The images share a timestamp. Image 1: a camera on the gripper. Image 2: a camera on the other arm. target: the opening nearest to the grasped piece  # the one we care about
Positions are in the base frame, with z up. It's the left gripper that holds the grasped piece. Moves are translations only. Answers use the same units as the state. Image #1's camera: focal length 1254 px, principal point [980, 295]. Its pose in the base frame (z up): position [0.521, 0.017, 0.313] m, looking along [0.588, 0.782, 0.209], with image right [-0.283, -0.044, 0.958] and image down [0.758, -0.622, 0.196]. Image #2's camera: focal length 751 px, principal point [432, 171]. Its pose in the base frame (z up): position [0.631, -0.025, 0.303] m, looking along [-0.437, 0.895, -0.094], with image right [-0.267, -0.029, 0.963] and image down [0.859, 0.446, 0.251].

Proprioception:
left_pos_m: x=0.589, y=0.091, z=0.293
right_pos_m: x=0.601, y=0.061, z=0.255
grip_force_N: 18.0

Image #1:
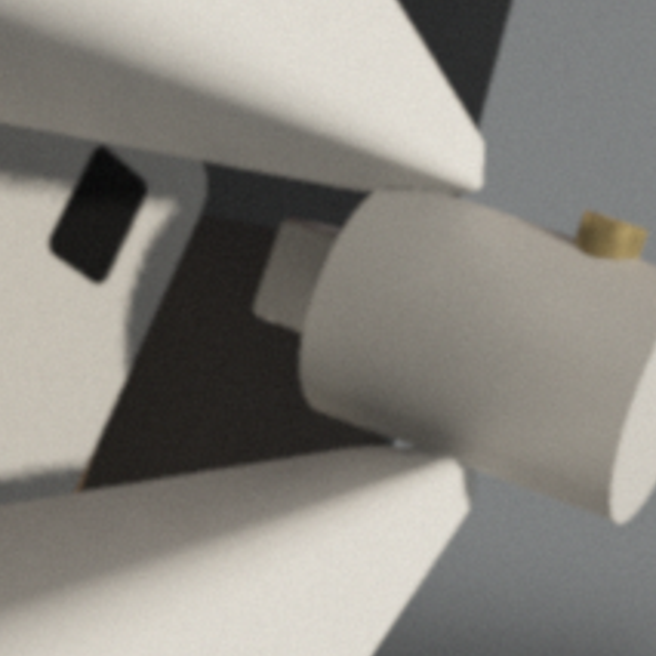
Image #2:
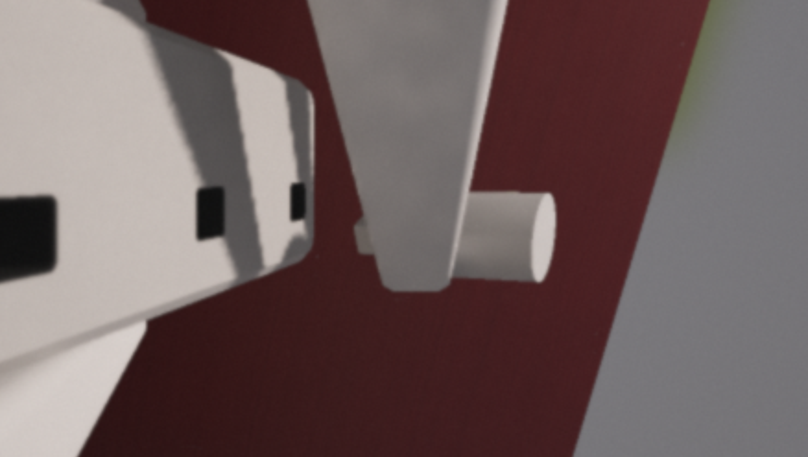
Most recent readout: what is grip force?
18.0 N
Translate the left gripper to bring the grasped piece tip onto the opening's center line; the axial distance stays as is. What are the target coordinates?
x=0.585, y=0.089, z=0.292
